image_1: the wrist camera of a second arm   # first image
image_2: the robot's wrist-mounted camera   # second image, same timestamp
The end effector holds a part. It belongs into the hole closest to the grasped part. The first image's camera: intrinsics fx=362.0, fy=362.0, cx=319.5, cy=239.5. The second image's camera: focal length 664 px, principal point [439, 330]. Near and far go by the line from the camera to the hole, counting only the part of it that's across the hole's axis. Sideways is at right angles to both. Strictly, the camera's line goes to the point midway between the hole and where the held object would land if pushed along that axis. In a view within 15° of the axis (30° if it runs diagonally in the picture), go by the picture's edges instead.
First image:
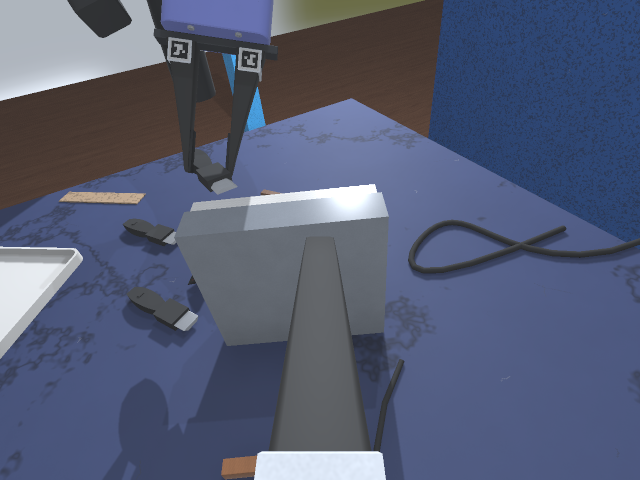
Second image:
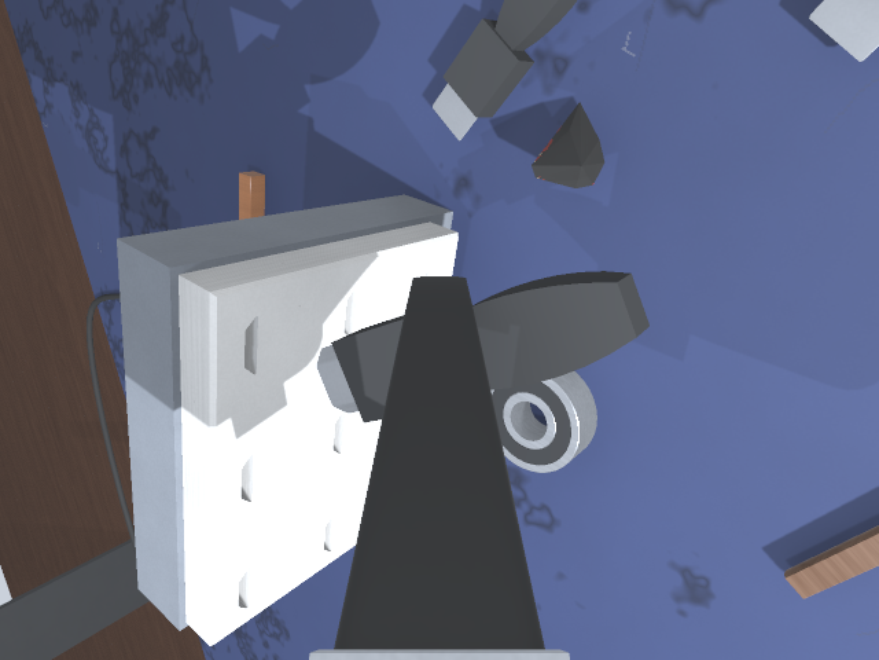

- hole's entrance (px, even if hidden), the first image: [224, 212]
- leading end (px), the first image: [227, 188]
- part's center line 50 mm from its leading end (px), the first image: [200, 164]
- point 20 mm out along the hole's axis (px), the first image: [229, 195]
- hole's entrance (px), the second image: [251, 347]
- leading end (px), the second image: [329, 383]
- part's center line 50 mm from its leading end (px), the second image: [498, 339]
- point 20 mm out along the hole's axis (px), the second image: [303, 378]
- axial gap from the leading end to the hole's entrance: 28.6 mm
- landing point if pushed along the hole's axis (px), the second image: [250, 338]
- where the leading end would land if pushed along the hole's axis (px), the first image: [220, 212]

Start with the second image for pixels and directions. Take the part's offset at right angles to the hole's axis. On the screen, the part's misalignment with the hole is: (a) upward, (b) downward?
(a) upward

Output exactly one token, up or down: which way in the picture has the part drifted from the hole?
up

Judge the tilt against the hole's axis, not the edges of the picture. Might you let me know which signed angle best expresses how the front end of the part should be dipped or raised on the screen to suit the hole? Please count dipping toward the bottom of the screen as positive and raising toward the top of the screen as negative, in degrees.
-26°

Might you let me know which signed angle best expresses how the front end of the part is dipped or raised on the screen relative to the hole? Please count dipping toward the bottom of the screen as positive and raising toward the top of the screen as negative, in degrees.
+26°

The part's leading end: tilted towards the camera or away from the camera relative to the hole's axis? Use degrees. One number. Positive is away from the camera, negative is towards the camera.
24

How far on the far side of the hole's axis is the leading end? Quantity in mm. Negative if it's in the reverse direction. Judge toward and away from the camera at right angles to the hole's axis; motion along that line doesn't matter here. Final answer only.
-1.8

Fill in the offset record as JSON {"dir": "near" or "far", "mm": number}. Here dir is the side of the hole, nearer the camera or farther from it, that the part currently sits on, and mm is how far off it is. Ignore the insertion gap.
{"dir": "near", "mm": 1.8}
